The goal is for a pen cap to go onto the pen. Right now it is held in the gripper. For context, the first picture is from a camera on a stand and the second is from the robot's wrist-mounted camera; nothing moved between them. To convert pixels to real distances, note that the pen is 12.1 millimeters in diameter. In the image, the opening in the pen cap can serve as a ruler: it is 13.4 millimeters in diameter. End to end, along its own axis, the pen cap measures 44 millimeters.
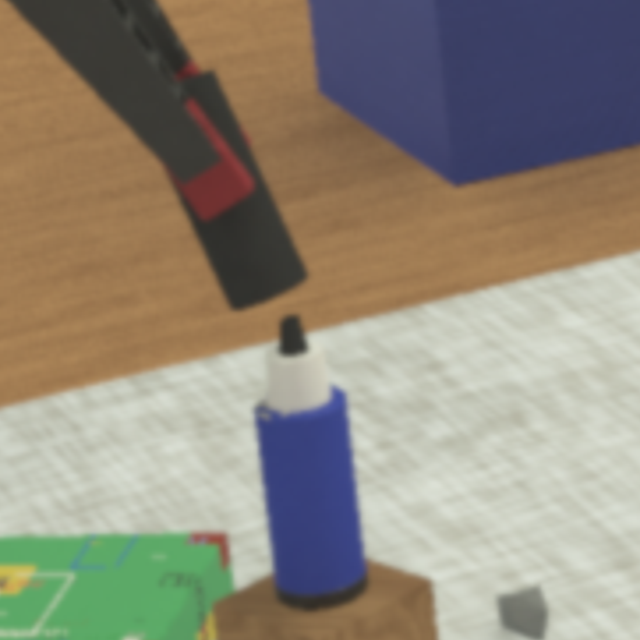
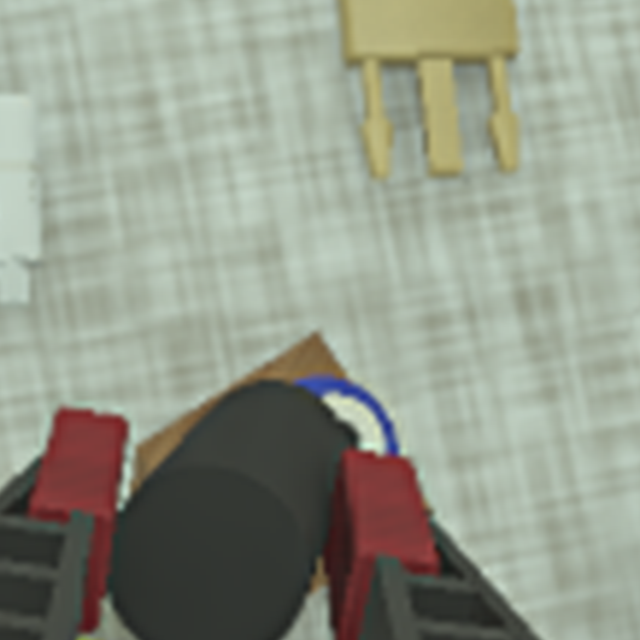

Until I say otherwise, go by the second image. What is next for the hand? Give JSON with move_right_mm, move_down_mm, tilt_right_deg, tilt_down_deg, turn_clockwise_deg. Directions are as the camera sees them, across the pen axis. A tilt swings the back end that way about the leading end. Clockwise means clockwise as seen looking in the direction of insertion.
{"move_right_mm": 7.7, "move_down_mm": -2.2, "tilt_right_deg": 12, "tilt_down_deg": -16, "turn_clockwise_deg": 0}

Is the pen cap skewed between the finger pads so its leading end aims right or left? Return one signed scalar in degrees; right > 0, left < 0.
10
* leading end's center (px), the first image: (270, 293)
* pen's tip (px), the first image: (290, 318)
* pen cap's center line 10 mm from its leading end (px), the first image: (248, 246)
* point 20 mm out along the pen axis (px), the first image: (278, 220)
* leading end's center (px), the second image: (272, 457)
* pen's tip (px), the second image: (343, 439)
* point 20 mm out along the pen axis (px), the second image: (372, 418)
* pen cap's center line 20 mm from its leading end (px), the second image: (246, 500)
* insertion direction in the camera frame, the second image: [-0.09, 0.15, 0.98]
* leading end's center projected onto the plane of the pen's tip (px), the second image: (269, 460)
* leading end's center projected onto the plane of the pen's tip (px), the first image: (272, 306)
